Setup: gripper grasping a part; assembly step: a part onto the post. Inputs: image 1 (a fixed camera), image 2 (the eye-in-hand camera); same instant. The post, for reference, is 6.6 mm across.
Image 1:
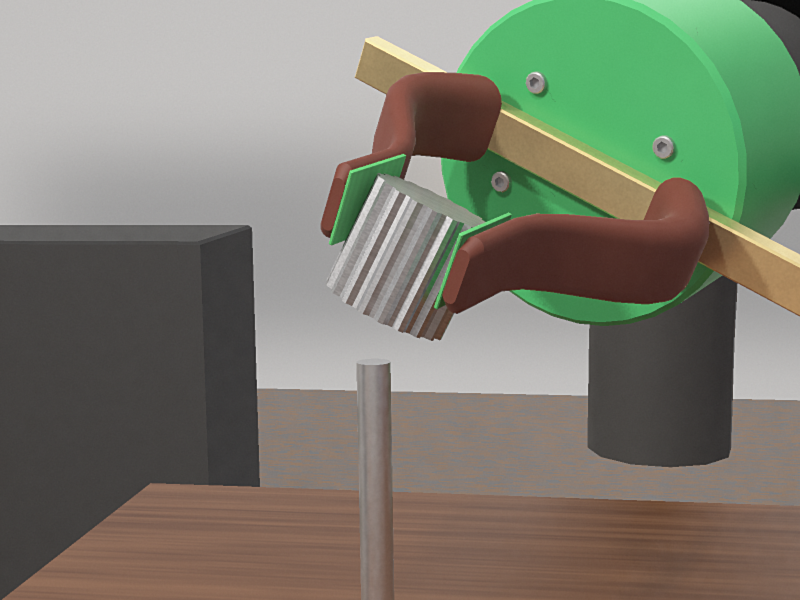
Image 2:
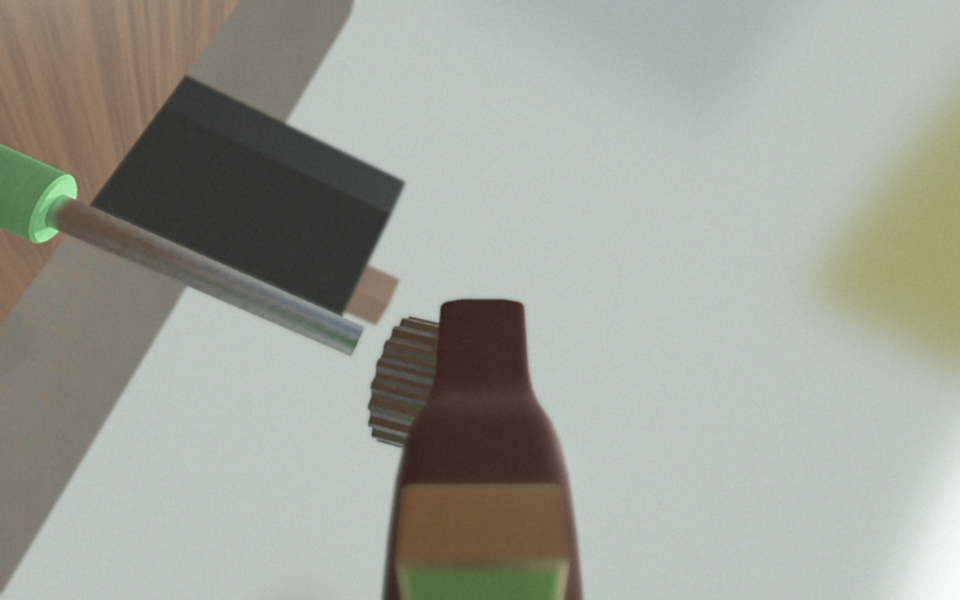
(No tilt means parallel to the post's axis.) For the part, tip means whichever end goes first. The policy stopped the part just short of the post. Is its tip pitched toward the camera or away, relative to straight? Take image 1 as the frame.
Its tip is pitched away from the camera.
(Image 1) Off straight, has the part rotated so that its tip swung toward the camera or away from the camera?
Away from the camera
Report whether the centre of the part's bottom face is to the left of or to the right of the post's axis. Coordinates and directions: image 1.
right
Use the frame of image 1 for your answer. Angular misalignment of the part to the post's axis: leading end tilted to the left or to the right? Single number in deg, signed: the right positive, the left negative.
-26
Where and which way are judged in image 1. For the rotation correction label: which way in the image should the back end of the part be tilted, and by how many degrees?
Left, 26°
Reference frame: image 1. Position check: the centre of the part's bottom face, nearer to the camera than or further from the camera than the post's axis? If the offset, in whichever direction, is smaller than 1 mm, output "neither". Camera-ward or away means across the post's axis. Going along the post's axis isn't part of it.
further
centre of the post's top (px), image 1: [373, 361]
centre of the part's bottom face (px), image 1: [384, 309]
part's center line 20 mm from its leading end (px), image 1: [429, 217]
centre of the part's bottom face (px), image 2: [395, 378]
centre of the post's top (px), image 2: [357, 341]
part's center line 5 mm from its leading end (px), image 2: [419, 384]
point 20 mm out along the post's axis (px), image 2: [448, 381]
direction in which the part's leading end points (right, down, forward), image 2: [-0.95, -0.20, 0.24]
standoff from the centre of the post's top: 10 mm
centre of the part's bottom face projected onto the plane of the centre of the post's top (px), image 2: [350, 359]
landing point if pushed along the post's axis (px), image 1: [385, 357]
